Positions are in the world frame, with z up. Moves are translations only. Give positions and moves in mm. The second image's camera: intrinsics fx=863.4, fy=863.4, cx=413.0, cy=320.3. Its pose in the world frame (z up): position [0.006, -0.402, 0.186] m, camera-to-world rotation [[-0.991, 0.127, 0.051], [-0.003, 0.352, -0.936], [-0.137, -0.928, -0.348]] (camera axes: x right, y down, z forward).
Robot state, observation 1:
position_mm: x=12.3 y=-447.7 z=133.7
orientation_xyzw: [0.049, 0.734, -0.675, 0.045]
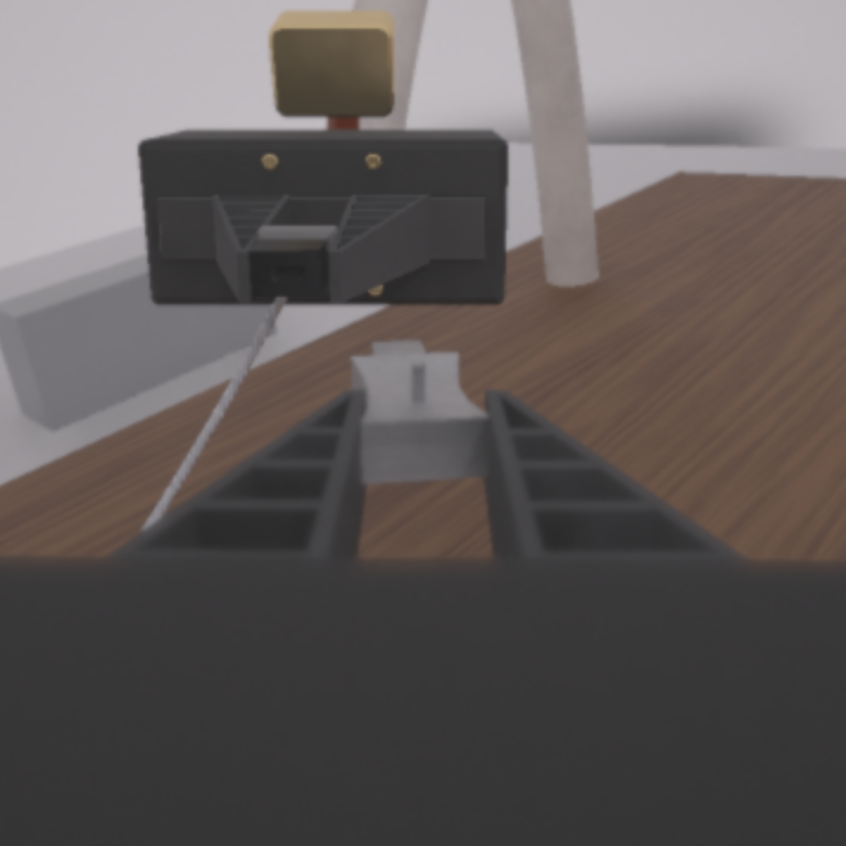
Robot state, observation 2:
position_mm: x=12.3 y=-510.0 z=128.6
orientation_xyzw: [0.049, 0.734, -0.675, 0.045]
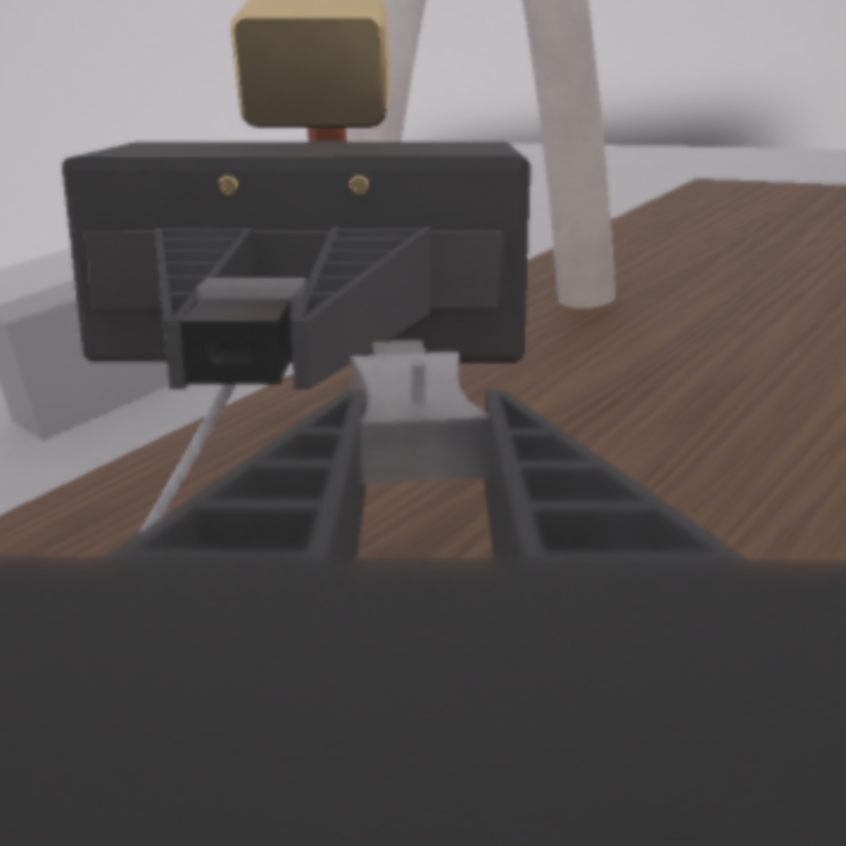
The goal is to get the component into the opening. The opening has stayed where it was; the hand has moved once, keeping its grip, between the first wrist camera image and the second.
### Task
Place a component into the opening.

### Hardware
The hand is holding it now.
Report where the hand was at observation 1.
x=12.3 y=-447.7 z=133.7
